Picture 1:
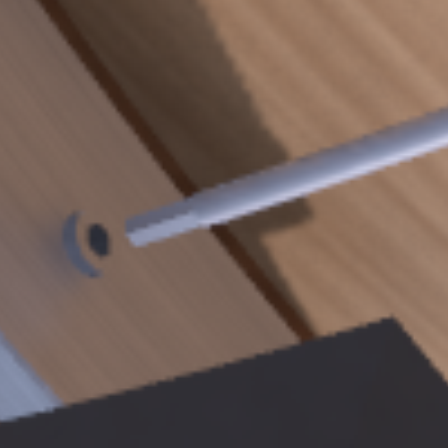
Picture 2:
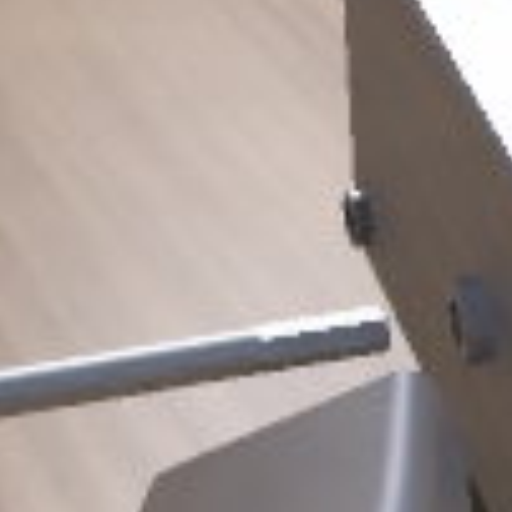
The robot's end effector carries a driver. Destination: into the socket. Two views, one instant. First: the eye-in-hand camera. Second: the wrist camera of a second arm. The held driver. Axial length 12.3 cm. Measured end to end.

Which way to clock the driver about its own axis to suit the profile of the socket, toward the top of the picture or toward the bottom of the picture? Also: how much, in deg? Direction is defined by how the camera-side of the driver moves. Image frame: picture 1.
Unclear from this view: somewhere between 17.0° up and 33.0° down. A closer look or another angle would help.
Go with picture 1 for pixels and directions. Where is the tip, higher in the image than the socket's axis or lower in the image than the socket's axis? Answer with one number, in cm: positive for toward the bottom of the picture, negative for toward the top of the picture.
0.03
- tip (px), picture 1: (134, 231)
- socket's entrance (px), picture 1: (99, 240)
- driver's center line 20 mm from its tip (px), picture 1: (276, 184)
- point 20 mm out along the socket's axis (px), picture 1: (236, 195)
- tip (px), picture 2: (385, 328)
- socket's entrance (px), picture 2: (455, 323)
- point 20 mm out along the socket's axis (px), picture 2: (204, 365)
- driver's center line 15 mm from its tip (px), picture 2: (195, 361)
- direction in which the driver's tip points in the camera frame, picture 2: [0.96, -0.15, 0.22]
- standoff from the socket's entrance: 0.56 cm
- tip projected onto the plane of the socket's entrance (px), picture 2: (455, 316)
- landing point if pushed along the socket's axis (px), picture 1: (97, 243)
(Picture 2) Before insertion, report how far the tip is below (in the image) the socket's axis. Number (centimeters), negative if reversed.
-0.05
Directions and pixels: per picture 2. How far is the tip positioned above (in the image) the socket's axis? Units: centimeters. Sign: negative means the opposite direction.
0.05
